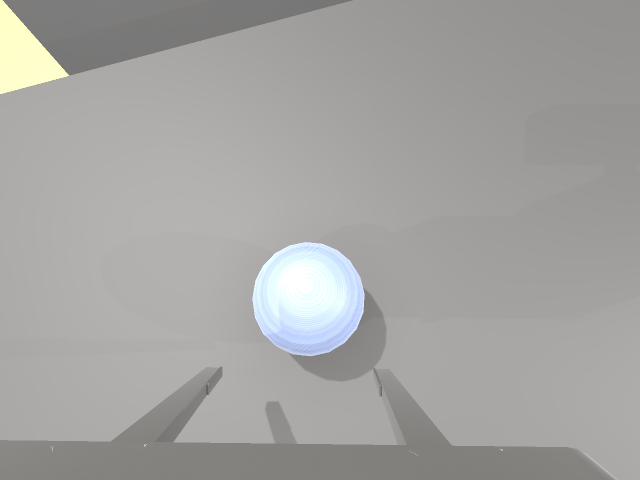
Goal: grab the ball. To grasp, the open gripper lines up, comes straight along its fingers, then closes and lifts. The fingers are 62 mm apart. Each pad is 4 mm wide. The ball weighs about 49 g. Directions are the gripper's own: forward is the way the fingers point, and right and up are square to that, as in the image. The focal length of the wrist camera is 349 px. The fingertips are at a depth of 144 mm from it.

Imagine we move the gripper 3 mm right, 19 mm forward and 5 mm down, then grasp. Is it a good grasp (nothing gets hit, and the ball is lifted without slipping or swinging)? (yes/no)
no
